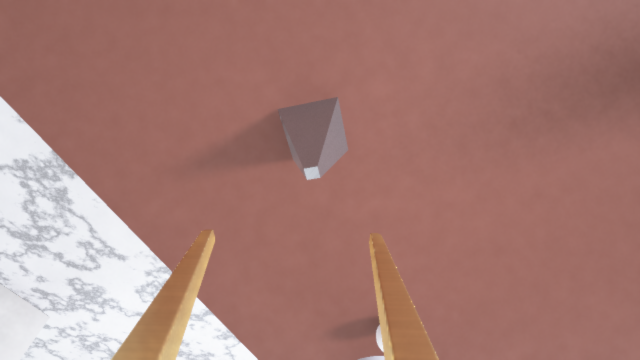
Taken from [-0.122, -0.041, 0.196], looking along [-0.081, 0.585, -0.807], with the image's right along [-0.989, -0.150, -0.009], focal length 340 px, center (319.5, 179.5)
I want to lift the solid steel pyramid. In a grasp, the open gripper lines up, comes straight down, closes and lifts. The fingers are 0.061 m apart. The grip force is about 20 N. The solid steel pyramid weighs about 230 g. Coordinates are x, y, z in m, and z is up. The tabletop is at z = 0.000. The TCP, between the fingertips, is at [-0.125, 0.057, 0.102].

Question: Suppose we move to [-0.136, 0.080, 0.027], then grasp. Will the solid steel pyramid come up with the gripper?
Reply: No.

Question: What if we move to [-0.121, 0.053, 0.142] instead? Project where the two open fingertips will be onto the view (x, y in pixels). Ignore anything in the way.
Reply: [164, 326] and [375, 330]

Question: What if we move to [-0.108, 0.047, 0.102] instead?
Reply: [168, 212] and [332, 215]

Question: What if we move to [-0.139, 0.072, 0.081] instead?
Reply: [256, 229] and [385, 232]

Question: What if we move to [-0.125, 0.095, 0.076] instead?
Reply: [229, 251] and [347, 253]

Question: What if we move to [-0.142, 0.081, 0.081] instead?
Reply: [263, 243] and [388, 245]

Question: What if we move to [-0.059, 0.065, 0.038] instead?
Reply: [122, 147] and [235, 149]

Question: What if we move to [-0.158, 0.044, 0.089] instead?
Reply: [303, 200] and [452, 204]
